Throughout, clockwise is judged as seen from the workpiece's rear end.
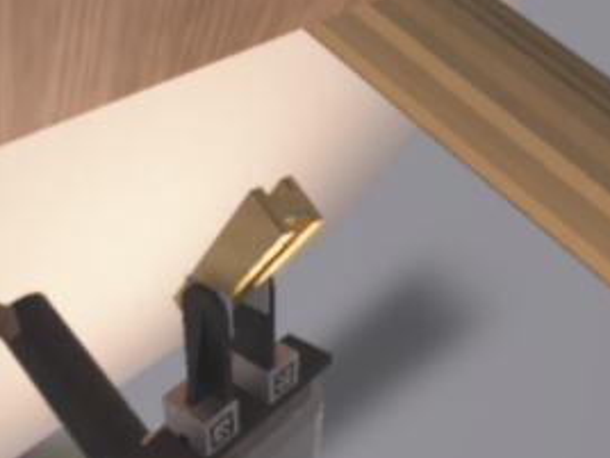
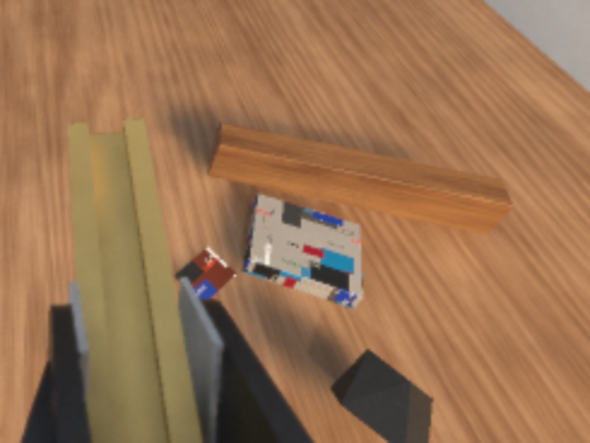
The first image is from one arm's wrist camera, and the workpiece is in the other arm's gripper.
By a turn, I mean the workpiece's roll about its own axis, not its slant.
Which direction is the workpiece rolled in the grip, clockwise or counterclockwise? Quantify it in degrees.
Counterclockwise, 6.9°
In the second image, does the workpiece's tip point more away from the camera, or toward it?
Away
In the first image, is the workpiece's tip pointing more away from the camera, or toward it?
Toward
